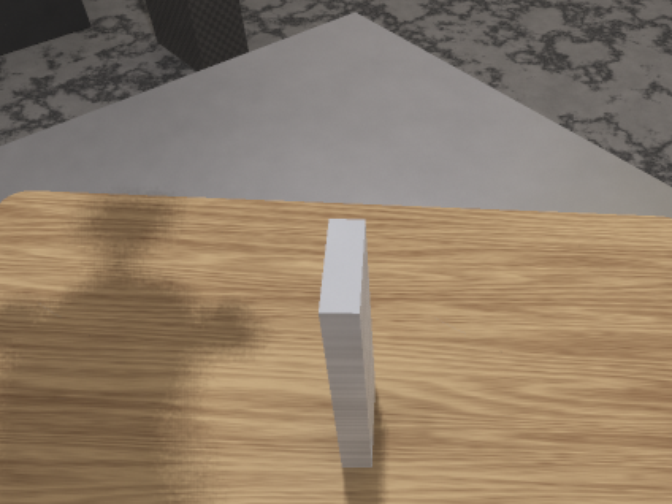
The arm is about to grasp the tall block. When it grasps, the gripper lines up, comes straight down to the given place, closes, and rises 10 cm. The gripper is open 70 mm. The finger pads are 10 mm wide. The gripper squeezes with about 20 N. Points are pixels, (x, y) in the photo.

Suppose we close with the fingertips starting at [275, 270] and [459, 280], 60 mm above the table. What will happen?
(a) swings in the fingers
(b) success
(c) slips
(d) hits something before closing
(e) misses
b
